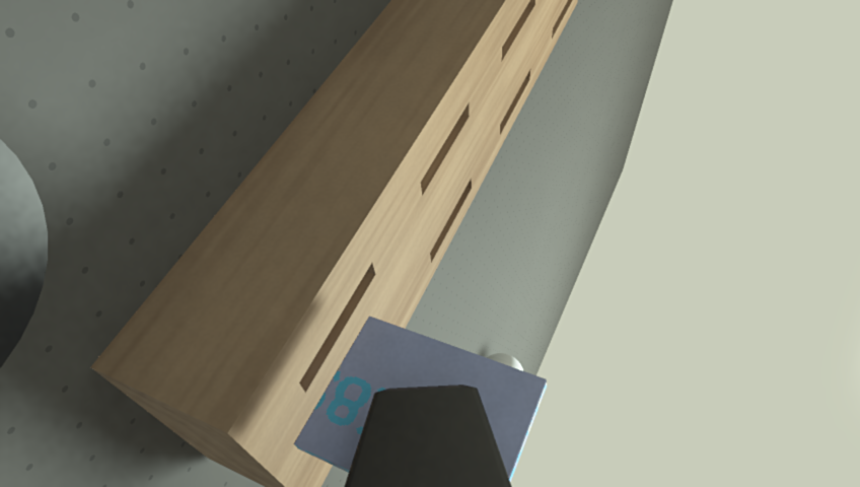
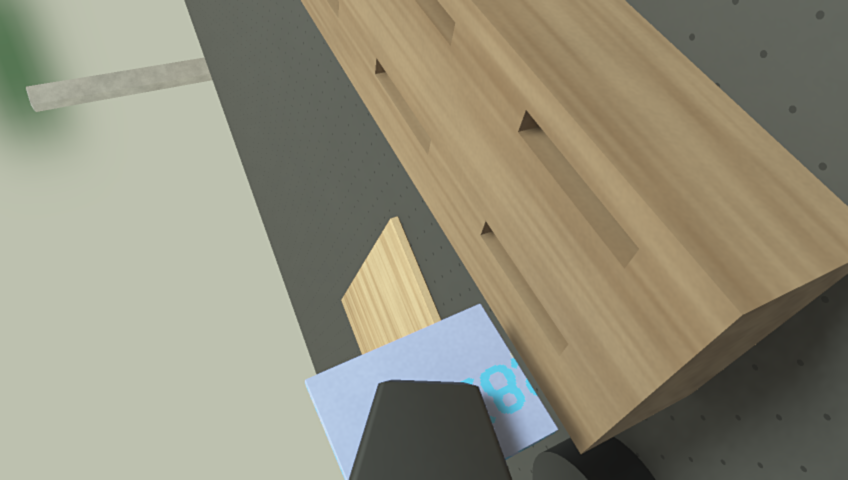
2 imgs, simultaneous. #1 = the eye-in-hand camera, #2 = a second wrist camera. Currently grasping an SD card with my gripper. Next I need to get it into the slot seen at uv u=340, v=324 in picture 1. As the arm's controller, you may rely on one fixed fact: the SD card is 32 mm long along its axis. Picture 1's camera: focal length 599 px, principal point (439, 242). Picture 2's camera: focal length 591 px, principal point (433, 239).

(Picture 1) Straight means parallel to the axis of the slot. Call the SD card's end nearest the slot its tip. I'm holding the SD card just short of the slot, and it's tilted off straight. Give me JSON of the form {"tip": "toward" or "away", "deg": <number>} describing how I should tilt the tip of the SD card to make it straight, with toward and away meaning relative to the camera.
{"tip": "toward", "deg": 4}

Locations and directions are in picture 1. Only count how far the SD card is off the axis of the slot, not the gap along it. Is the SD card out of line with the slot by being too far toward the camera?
Yes

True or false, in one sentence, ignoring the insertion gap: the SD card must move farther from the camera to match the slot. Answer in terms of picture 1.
True, it must move farther from the camera.

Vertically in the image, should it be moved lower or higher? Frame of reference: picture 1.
Higher

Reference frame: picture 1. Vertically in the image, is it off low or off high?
Low

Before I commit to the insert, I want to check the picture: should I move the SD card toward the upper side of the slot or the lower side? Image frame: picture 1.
Move it toward the upper side in the picture.
